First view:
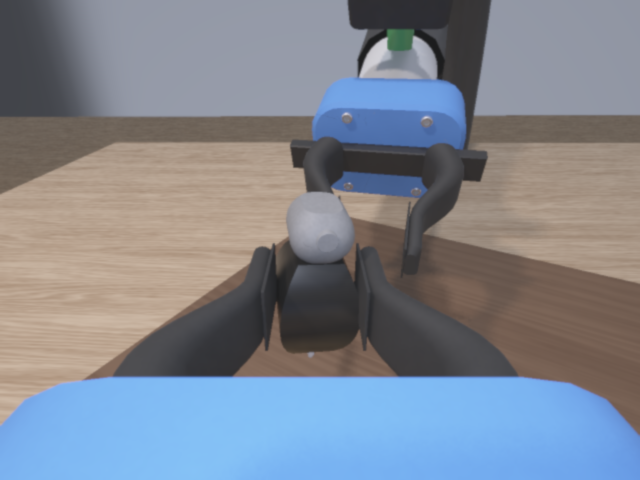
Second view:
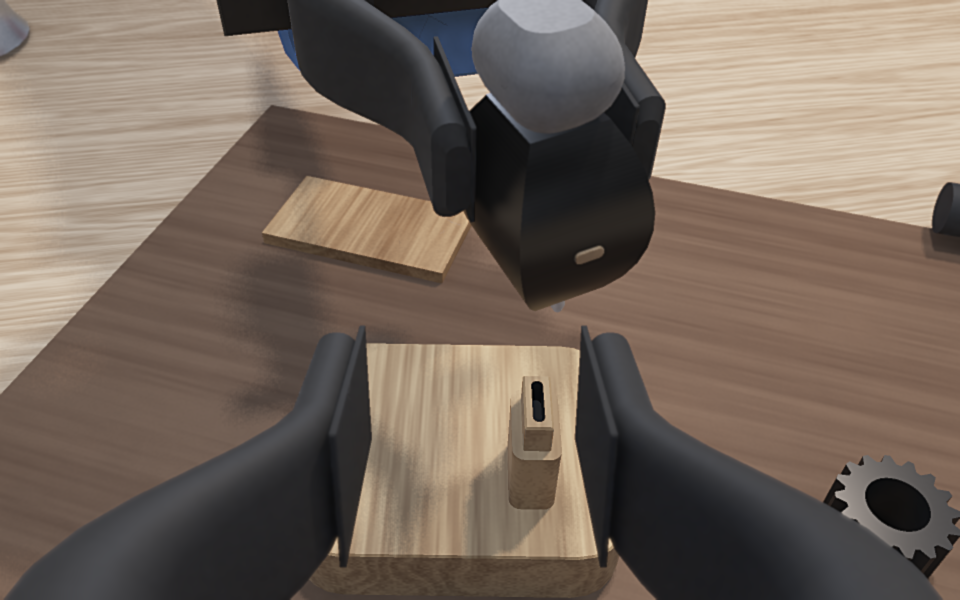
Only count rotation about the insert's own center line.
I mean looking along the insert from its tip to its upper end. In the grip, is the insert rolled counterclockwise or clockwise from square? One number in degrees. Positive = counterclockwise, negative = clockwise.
-9.1
